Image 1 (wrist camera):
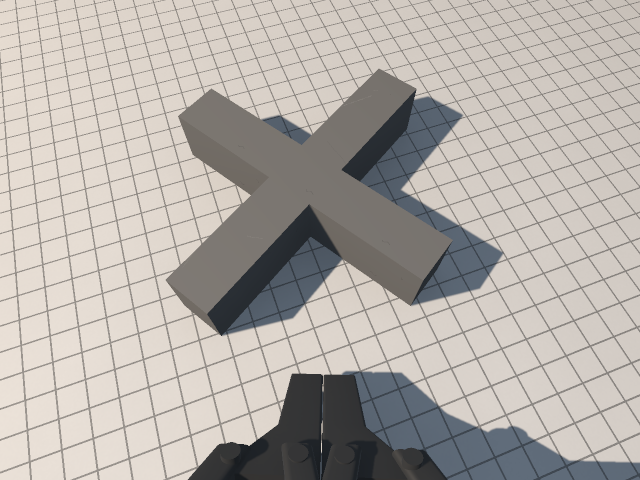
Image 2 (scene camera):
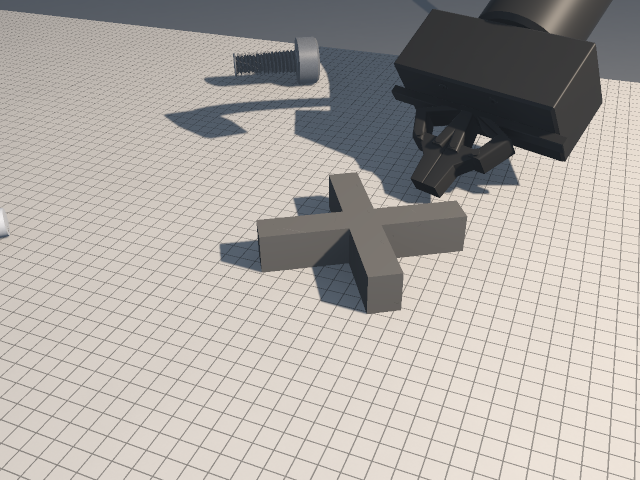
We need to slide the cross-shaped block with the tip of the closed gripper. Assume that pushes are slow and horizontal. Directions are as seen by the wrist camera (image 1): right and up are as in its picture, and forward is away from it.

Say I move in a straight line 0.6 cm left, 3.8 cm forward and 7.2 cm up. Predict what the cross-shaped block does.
It slides along with almost no turn.
